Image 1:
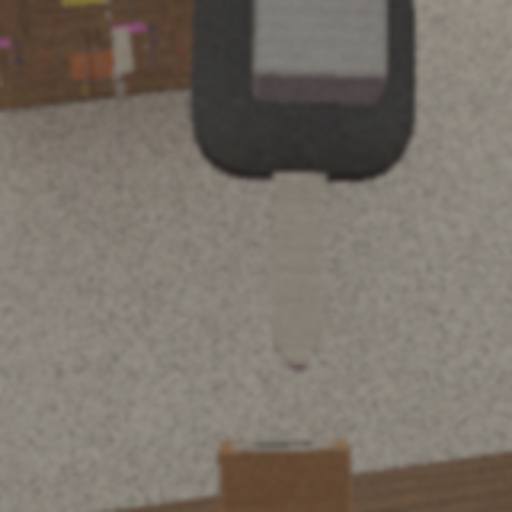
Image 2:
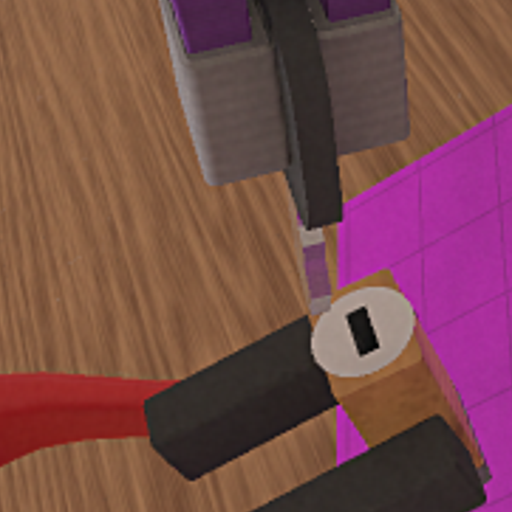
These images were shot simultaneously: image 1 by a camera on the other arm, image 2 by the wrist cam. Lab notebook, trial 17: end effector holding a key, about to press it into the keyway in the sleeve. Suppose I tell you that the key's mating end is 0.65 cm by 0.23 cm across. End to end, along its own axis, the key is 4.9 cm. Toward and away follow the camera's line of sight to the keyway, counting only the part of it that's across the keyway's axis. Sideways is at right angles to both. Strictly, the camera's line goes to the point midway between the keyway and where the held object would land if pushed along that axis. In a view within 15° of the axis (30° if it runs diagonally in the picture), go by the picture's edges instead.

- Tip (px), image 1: [299, 367]
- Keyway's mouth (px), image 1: [283, 444]
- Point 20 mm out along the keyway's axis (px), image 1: [279, 271]
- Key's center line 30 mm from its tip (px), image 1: [302, 116]
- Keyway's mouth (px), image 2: [362, 331]
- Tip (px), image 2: [318, 306]
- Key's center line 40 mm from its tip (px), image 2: [279, 32]
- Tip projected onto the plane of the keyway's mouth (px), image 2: [347, 352]
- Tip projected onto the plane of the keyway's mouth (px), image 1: [301, 446]
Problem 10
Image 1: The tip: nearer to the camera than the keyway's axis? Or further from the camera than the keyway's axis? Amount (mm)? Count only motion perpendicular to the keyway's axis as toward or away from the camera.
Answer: Nearer, 2.4 mm
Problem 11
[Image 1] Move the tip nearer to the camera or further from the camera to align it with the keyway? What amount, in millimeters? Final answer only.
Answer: Further, 2.4 mm
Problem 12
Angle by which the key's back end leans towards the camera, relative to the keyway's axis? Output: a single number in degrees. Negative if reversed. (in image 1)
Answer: -16
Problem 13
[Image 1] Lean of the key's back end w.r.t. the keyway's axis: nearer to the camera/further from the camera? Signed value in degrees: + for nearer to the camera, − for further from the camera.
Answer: -16
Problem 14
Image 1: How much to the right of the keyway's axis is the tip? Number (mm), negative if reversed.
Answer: 2.1
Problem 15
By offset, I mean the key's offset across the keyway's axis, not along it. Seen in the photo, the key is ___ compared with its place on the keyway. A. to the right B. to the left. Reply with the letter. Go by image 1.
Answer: A
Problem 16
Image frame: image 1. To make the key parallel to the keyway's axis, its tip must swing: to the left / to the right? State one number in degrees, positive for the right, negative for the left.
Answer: 2
